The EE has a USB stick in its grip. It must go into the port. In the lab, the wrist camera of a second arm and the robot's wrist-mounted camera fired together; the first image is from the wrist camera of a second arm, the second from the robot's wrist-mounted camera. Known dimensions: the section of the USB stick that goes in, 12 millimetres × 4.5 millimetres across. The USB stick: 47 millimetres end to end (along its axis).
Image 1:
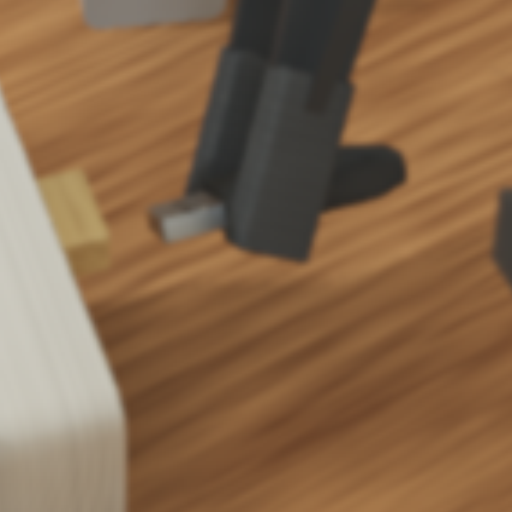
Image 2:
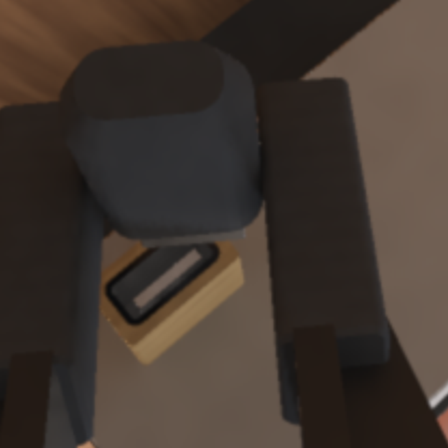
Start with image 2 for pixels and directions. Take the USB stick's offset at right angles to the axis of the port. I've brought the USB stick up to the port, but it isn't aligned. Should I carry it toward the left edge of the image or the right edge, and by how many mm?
The left edge, 4.5 mm
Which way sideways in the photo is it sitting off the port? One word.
right
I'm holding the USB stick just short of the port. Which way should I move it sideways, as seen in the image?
Left.
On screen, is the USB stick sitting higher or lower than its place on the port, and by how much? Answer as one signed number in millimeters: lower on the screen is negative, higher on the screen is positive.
+3.2 mm
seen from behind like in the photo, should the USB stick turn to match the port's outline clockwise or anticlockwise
anticlockwise
